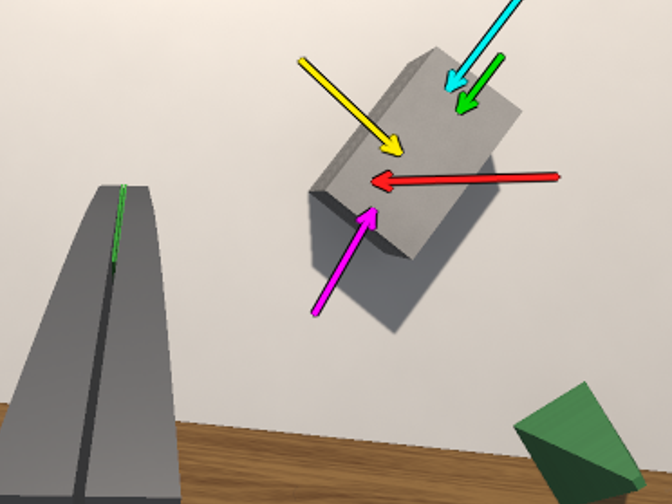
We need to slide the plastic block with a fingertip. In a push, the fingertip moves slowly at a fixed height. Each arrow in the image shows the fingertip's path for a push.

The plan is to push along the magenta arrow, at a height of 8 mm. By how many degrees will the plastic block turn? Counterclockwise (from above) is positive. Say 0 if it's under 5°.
0

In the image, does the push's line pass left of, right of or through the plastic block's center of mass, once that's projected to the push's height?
Through it

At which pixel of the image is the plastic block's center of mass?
(410, 153)

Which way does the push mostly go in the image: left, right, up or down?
up

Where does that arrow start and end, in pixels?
From (315, 313) to (372, 211)
